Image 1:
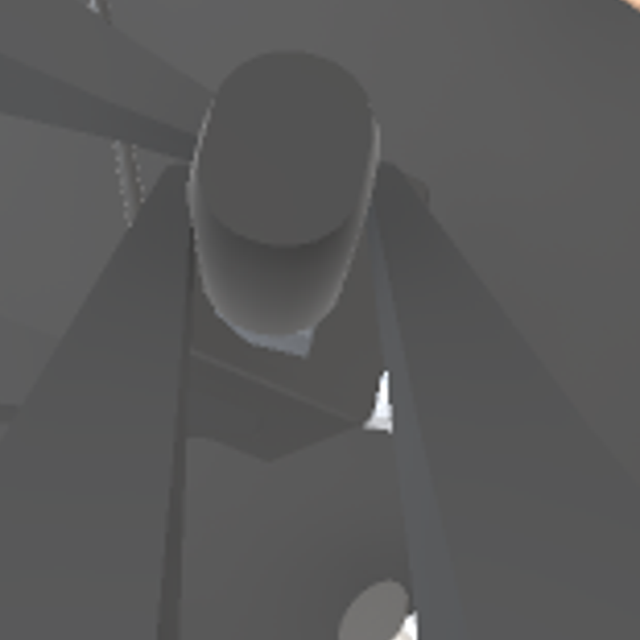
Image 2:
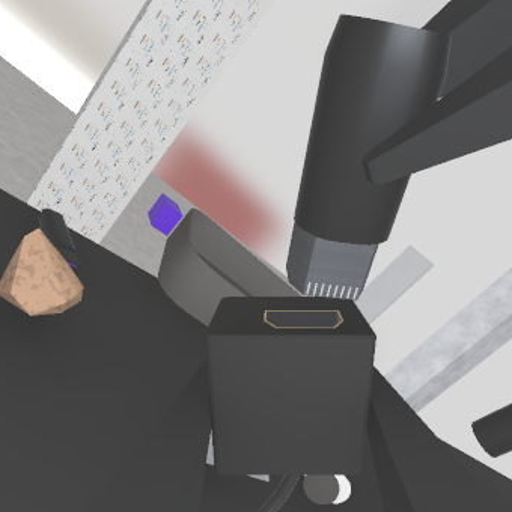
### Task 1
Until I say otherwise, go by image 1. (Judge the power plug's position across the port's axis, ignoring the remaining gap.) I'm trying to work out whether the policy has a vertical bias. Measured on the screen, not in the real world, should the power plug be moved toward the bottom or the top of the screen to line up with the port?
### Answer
Top
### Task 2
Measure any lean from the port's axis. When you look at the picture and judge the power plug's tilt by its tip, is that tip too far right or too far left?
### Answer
The tip is too far right.
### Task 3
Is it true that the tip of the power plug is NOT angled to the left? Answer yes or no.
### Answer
yes
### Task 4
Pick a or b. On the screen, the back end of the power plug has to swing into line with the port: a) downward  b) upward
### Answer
b
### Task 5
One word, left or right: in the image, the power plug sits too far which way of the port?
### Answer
left
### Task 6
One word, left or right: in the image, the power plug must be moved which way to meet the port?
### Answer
right
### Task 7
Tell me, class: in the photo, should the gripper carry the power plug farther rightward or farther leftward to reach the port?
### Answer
It should carry it farther rightward.
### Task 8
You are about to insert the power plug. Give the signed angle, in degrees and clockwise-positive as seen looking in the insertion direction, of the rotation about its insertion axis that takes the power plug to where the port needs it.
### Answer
+5°
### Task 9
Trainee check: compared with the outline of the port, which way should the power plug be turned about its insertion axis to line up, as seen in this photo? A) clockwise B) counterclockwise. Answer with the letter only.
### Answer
A
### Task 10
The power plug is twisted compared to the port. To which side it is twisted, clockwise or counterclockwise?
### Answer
Counterclockwise
